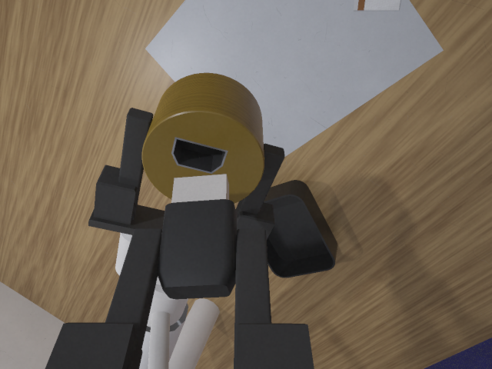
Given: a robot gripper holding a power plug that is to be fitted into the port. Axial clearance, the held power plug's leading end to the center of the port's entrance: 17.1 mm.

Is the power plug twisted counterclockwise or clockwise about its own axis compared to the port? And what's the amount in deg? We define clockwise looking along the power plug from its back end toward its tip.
23.7 deg counterclockwise
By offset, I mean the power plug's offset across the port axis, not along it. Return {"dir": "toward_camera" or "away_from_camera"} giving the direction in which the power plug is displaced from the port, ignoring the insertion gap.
{"dir": "away_from_camera"}
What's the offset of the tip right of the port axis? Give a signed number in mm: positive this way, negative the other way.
4.5
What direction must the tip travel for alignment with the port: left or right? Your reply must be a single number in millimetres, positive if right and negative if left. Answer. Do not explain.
-4.5
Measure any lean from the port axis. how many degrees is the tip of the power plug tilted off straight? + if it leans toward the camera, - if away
+13.9°
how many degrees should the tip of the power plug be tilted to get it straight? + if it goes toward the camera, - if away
-13.9°
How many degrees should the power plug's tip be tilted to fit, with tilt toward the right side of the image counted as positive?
4.0°
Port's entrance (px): (198, 157)
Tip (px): (203, 184)
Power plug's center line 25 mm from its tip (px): (200, 232)
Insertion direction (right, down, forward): [0.02, -0.65, 0.76]
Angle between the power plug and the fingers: 15.9 deg
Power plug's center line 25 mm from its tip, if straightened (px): (197, 223)
